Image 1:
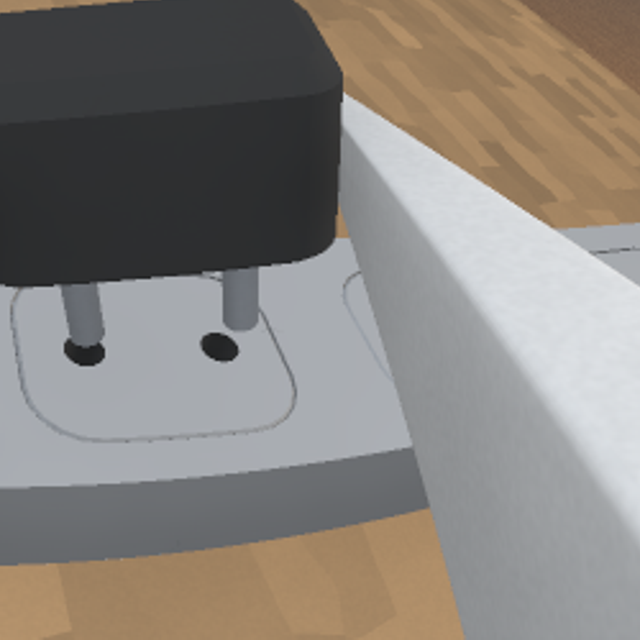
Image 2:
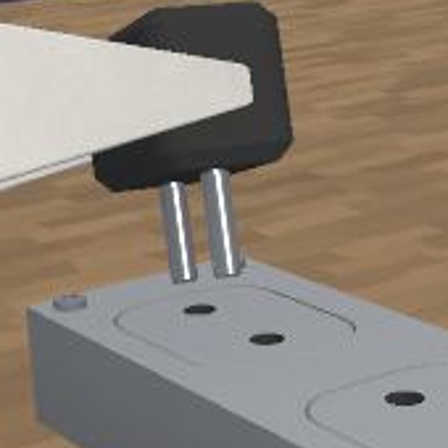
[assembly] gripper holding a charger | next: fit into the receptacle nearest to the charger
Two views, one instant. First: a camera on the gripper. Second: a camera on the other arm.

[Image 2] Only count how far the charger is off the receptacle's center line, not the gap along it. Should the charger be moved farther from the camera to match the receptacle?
Yes

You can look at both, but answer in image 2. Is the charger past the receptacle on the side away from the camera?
No

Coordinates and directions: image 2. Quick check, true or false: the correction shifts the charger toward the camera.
False

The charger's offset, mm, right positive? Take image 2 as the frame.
-4 mm

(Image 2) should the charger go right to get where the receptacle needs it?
yes

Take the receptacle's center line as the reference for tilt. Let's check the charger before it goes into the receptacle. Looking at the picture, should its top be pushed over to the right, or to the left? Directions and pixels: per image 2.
Right

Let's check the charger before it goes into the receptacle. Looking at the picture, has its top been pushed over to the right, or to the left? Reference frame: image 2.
Left

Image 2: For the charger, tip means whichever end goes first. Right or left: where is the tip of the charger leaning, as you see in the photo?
right

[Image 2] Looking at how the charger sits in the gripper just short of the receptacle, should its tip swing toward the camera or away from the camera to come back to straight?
Its tip should swing 17.3° away from the camera.

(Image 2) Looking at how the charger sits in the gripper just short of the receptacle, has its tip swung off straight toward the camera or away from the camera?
Its tip has swung 17.3° toward the camera.
